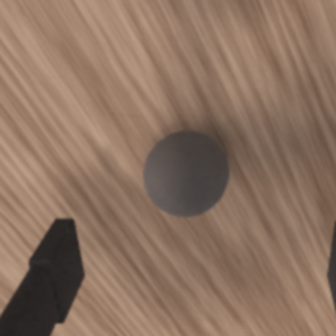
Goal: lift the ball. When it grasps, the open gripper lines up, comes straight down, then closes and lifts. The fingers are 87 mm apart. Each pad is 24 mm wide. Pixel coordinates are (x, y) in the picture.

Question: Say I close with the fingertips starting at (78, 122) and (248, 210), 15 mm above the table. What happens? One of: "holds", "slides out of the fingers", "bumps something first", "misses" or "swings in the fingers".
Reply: holds
